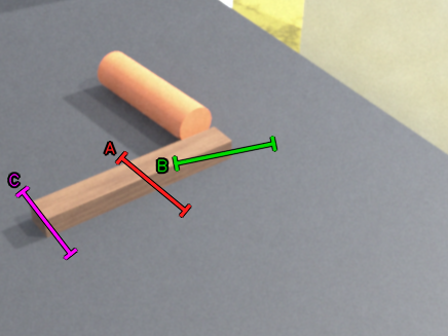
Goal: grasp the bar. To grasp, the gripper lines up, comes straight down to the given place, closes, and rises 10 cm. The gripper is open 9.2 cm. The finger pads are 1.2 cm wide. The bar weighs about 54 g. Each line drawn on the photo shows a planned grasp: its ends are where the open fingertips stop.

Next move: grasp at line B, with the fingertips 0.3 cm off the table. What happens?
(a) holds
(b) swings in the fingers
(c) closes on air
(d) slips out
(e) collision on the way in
e
